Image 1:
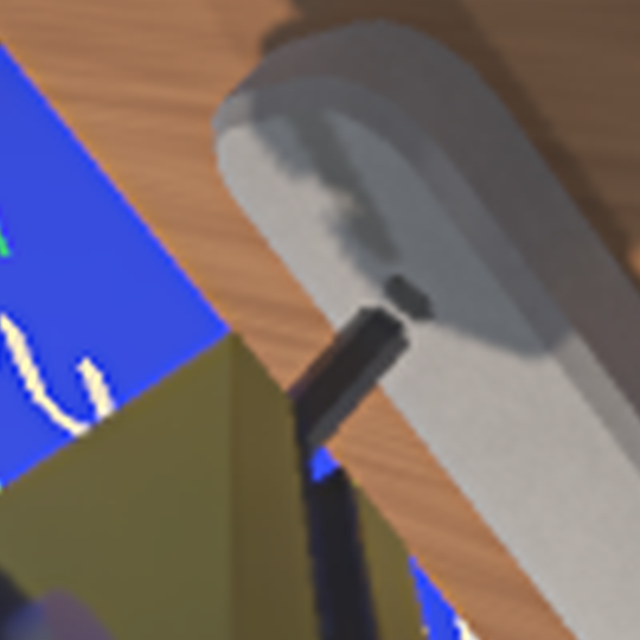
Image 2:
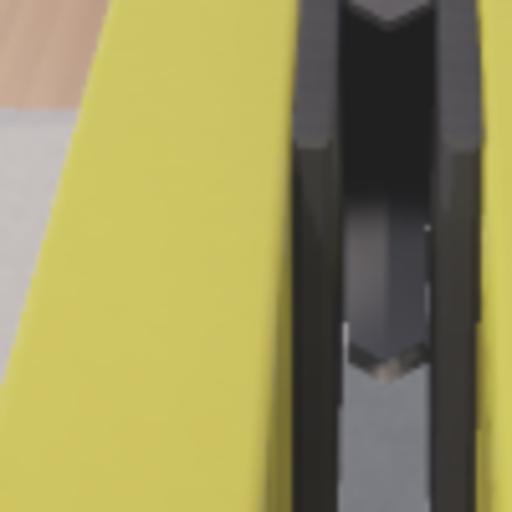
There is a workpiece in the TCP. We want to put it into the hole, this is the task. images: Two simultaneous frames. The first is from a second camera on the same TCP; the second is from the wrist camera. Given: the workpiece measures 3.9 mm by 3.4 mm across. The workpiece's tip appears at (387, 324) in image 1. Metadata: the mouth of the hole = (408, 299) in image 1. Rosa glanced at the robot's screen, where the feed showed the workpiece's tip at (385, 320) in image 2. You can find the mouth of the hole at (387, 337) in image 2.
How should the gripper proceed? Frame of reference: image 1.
It's lined up and straight, so slide it straight in.
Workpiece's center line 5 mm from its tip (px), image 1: (339, 379)
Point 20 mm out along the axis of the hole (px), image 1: (208, 527)
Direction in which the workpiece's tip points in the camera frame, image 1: [0.63, -0.66, 0.41]
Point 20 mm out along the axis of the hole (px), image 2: (389, 170)
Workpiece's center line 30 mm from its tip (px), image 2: (388, 44)
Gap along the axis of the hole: 0.22 cm
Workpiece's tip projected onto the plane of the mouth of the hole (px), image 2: (385, 337)
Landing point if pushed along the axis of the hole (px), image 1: (408, 300)
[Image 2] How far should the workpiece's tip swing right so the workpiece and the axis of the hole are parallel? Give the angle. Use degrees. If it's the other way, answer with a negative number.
0.0
